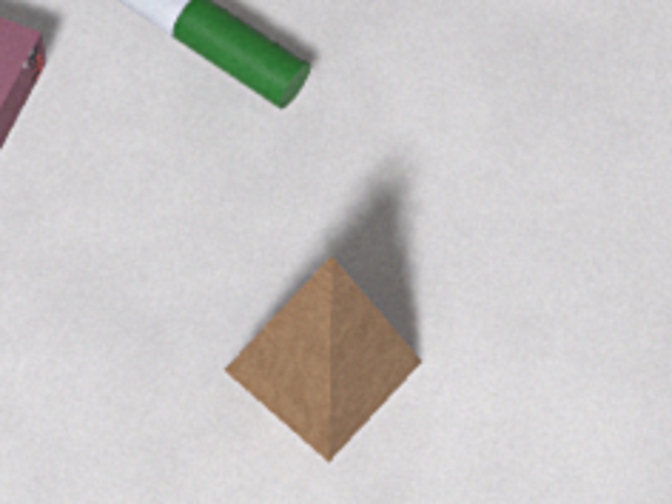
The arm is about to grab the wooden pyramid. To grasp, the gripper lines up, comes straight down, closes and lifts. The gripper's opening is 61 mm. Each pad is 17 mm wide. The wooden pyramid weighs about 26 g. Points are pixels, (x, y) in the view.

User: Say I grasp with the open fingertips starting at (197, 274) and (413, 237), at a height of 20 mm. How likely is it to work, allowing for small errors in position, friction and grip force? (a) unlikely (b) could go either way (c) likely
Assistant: a
